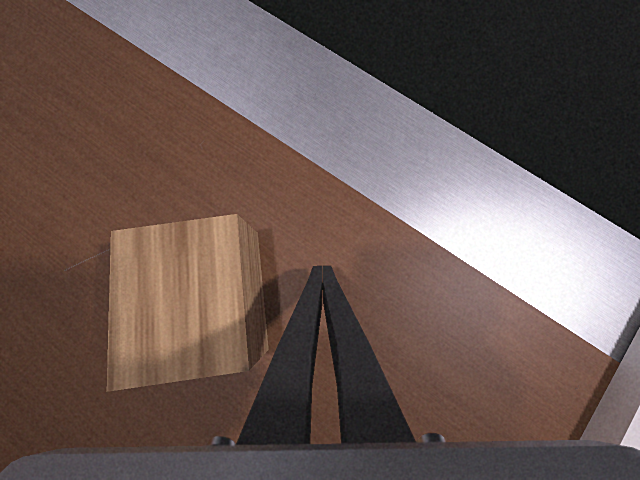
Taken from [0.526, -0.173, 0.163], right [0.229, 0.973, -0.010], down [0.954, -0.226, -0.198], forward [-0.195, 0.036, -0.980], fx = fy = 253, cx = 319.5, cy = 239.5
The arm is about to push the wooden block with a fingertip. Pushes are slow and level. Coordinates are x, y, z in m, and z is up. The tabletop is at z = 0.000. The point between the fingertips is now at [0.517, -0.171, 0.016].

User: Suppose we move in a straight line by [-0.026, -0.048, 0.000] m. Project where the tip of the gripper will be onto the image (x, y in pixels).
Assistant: [232, 251]

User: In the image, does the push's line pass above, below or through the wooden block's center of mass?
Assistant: Above it

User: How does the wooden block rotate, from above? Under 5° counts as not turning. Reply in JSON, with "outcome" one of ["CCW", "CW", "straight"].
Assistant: {"outcome": "CCW"}
